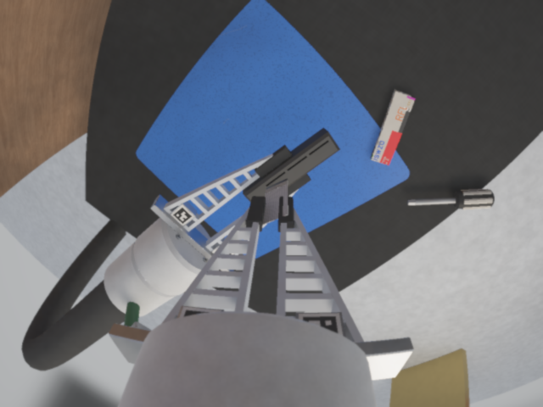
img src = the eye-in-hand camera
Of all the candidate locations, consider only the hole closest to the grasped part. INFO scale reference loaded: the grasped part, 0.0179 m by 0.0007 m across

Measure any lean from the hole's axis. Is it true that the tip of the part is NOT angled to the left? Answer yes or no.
yes
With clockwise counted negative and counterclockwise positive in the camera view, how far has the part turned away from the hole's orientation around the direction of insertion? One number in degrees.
-10°
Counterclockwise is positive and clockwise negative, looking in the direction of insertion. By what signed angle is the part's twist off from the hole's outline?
-10°
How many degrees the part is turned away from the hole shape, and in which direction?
10° clockwise
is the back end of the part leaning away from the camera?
no
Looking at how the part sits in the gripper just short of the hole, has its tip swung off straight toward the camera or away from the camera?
Its tip has swung 3° away from the camera.
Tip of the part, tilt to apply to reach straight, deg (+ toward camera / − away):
3°
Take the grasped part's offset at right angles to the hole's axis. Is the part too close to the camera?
Yes.
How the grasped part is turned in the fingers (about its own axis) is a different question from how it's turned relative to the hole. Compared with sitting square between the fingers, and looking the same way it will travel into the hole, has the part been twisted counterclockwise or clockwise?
counterclockwise
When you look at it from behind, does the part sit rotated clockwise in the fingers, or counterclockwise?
counterclockwise
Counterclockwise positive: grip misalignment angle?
+27°
